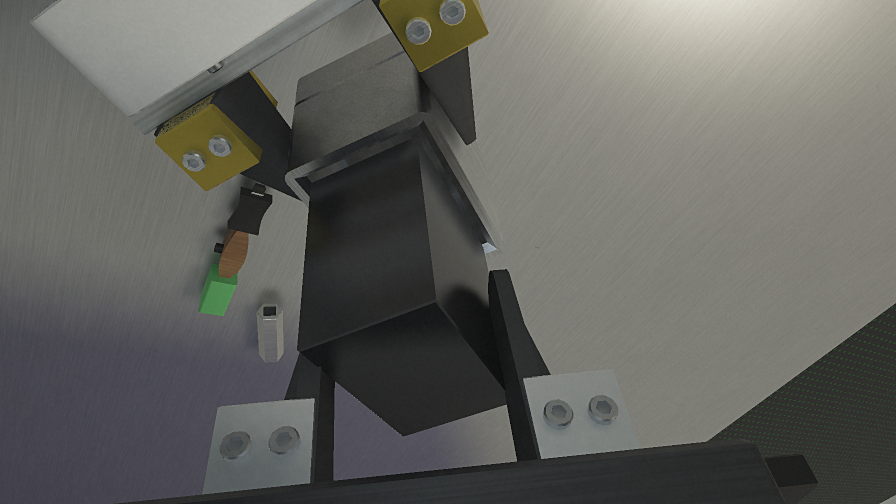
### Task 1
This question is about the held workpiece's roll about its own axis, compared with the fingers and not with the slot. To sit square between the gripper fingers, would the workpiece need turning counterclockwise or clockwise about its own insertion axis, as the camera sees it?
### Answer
Clockwise
